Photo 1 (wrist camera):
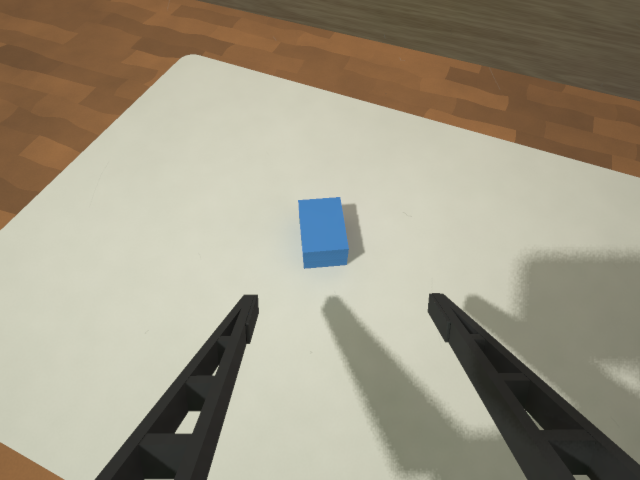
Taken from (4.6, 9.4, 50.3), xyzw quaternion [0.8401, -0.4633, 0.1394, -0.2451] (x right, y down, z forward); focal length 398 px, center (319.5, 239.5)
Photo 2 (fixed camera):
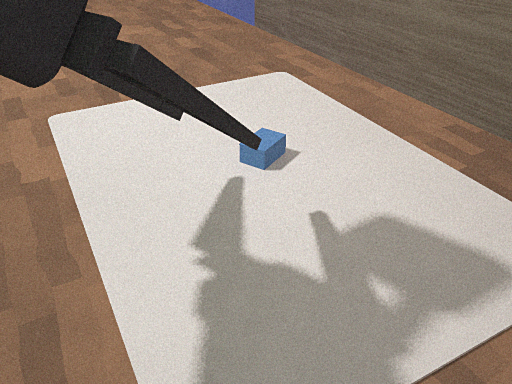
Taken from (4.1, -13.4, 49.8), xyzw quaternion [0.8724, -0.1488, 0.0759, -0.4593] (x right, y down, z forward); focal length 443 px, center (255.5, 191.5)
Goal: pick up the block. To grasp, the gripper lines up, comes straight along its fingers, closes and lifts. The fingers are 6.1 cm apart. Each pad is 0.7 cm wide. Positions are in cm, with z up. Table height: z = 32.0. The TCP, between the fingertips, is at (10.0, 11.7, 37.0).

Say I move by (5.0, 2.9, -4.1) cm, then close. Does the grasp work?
Yes
